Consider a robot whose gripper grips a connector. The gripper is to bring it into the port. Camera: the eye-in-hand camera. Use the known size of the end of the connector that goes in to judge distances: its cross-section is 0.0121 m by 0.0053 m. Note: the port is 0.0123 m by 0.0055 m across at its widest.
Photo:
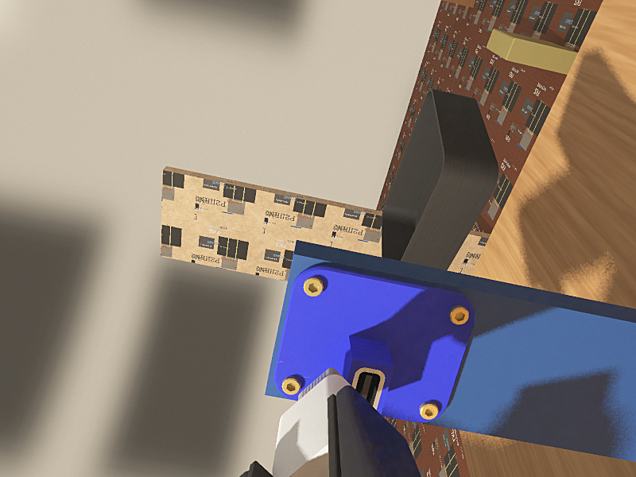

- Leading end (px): (321, 387)
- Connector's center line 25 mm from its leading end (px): (321, 454)
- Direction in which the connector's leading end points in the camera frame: [0.00, -0.19, 0.98]
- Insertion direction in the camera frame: [-0.01, -0.25, 0.97]
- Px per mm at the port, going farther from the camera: 3.5
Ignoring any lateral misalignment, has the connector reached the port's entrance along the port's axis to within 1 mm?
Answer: Yes
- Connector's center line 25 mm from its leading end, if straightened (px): (322, 461)
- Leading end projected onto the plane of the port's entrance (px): (321, 386)
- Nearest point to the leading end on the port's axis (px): (365, 395)
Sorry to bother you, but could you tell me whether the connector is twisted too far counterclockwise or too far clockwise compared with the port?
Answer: Clockwise
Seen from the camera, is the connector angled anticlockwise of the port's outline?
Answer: No
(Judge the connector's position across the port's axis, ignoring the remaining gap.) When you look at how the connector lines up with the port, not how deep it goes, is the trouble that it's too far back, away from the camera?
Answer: No
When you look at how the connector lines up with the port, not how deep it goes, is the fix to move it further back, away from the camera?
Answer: Yes
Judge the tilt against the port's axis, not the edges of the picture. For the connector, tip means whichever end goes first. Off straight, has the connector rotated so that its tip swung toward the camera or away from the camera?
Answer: Away from the camera
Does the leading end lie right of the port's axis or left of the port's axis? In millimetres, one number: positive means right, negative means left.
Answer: -10.8
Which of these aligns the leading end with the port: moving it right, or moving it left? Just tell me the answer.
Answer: Right
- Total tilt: 4°
